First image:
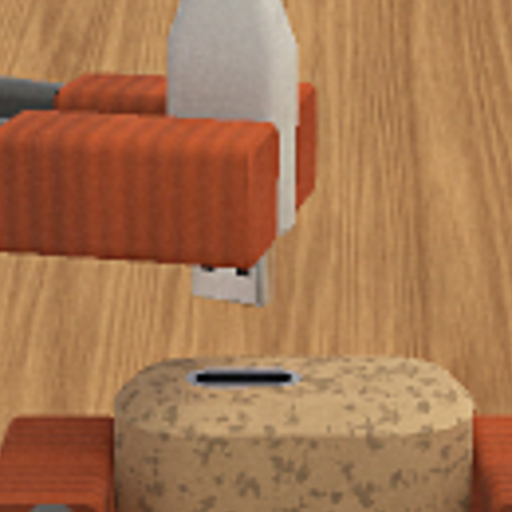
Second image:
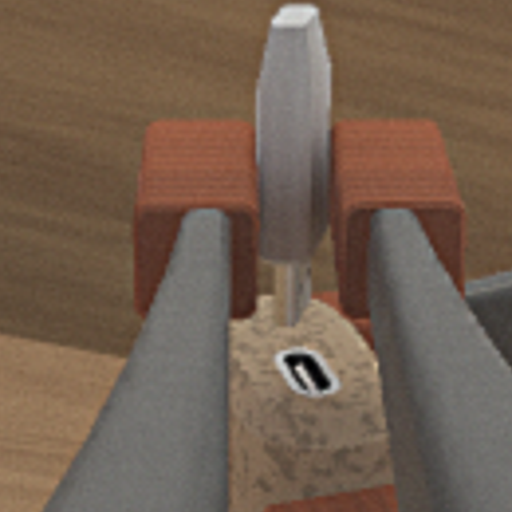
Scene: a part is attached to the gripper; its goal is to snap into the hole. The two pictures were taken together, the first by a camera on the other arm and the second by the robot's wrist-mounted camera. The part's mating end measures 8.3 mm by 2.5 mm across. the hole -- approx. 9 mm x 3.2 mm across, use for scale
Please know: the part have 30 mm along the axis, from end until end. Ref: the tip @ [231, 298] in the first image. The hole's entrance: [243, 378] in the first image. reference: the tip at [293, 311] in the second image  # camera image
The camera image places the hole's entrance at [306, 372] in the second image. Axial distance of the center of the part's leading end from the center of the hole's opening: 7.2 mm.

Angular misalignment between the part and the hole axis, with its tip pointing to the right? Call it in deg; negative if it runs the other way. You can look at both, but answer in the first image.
0.0
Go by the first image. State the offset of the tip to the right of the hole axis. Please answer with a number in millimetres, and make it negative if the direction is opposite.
-1
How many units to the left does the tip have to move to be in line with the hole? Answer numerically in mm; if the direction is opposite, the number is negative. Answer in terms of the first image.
-1
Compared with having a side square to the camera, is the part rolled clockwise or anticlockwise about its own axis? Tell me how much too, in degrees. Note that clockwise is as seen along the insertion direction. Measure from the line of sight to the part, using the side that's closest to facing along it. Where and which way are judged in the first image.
clockwise, 26.9°
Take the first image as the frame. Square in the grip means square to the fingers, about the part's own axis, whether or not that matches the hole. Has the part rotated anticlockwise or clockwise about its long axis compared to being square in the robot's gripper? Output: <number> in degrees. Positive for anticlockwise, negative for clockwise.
-13.7
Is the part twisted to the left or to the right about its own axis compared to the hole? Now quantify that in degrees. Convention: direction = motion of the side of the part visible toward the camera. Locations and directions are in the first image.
left, 27.7°
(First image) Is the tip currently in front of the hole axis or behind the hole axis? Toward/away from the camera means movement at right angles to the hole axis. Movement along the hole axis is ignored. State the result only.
behind
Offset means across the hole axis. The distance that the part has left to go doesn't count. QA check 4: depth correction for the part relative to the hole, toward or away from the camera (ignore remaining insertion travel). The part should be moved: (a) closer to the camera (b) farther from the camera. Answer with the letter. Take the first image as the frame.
a
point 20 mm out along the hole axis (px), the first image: [244, 168]
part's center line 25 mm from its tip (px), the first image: [231, 30]
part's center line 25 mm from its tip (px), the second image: [294, 65]
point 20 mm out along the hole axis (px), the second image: [308, 182]
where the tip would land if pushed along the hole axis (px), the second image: [292, 379]
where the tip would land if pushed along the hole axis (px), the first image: [231, 371]
